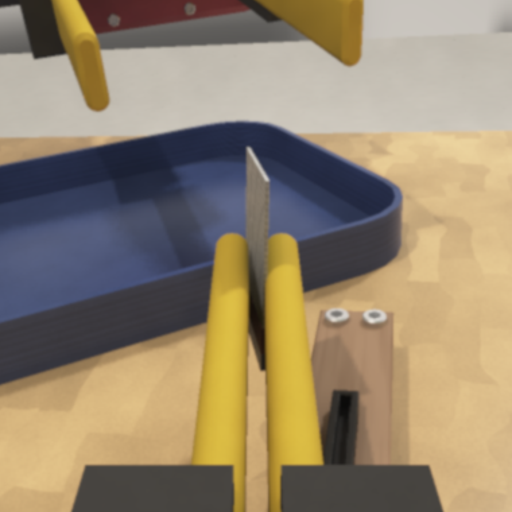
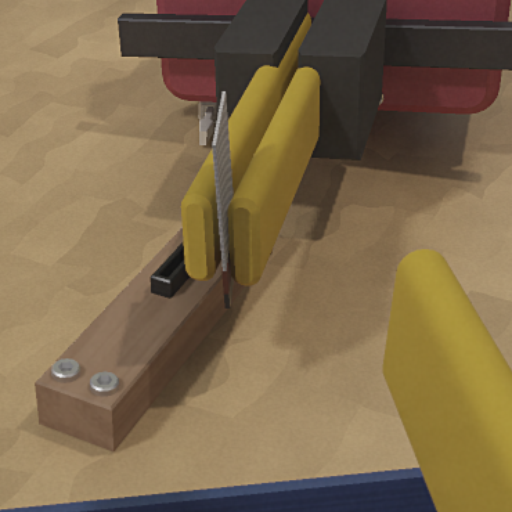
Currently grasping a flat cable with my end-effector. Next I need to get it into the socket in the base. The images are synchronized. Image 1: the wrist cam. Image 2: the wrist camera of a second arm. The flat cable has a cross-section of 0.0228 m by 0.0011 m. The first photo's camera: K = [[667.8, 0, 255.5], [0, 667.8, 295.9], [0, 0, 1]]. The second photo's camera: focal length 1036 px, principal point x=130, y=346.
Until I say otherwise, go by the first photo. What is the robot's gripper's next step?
Tilt the flat cable's back end 5 deg left and 3 deg to the near side, pivoting on its lower end. Roll it 20 deg clockwise, as seen from its back end. Move the flat cable 16.9 mm right and 20.2 mm to the near side. Then push it straight in.
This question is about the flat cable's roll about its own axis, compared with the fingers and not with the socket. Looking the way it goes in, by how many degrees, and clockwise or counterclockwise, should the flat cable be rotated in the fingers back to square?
It should be rotated 9° clockwise back to square.
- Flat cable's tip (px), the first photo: x=254, y=342
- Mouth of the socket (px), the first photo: x=341, y=432
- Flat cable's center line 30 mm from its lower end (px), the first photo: x=256, y=212
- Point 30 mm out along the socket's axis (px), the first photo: x=339, y=301
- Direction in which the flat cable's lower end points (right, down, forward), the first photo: [-0.02, 0.89, 0.46]
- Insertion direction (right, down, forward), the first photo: [0.08, 0.86, 0.50]
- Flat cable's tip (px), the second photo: x=231, y=277
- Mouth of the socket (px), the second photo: x=185, y=250
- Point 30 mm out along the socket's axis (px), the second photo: x=186, y=142
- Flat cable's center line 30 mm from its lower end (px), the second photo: x=222, y=160
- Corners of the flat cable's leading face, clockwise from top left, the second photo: x=233, y=248, x=238, y=248, x=230, y=308, x=224, y=308
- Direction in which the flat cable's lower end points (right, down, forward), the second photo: [0.13, 0.77, 0.63]
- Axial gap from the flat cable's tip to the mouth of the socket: 8.9 mm
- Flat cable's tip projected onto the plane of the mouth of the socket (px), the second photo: x=230, y=309
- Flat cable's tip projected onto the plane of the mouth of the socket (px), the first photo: x=257, y=374
